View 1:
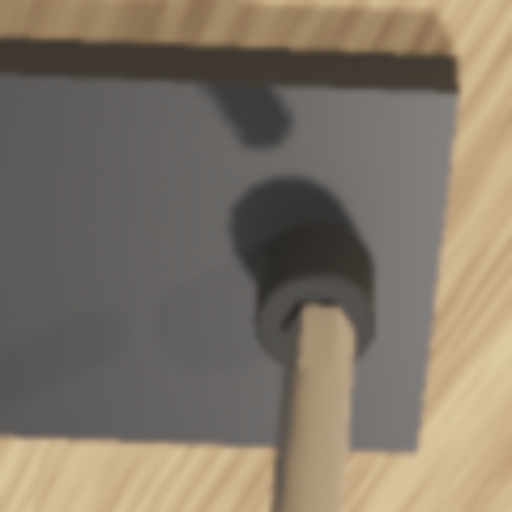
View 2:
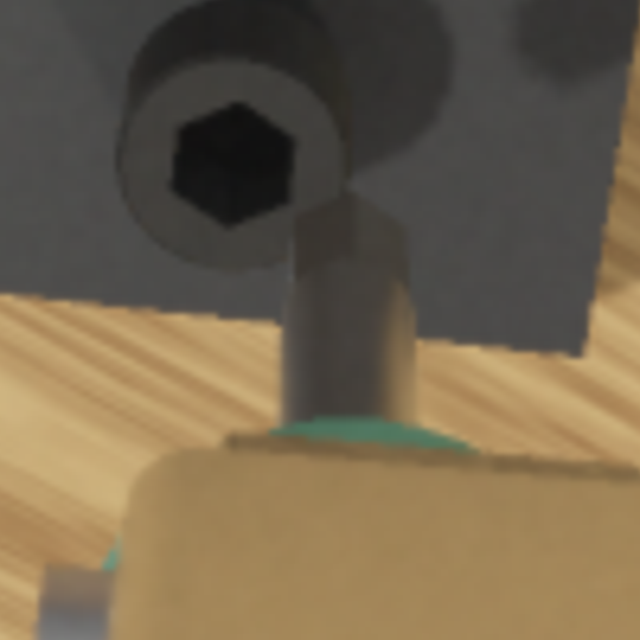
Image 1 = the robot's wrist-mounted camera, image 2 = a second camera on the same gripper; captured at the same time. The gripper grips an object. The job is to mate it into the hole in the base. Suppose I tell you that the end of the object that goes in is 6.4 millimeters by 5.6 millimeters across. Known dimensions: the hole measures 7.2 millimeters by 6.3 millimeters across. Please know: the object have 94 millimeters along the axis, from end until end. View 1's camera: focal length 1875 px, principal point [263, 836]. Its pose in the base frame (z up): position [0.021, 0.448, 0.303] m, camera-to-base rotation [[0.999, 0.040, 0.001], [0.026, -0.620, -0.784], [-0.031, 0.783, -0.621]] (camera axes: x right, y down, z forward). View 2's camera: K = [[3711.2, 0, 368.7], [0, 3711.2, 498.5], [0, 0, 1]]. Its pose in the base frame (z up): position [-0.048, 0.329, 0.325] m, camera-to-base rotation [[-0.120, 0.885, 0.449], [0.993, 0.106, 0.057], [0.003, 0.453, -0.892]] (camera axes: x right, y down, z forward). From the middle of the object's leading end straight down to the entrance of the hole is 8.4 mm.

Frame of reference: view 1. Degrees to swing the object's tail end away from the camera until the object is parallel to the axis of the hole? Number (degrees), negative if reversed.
0
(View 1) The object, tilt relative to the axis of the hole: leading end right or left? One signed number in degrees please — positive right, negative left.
2
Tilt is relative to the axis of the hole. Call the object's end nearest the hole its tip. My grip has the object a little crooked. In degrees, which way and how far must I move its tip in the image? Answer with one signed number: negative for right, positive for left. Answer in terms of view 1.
2°
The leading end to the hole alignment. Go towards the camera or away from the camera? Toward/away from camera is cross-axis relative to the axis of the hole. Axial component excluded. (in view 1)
Away
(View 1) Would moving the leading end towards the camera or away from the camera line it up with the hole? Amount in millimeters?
6.0 mm away
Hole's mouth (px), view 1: [315, 326]
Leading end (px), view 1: [321, 328]
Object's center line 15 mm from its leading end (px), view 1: [312, 429]
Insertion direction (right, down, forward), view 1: [0.03, -0.78, 0.62]
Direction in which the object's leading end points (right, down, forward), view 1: [0.07, -0.78, 0.62]
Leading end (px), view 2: [347, 248]
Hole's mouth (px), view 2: [233, 165]
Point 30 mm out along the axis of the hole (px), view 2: [213, 414]
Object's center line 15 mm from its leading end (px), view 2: [348, 363]
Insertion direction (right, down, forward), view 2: [0.00, -0.45, 0.89]
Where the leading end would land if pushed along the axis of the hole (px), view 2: [348, 184]
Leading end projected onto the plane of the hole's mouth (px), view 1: [322, 275]
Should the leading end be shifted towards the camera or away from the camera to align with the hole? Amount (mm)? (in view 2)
0.8 mm towards
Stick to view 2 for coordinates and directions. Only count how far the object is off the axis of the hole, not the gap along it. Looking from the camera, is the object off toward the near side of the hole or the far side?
Far side
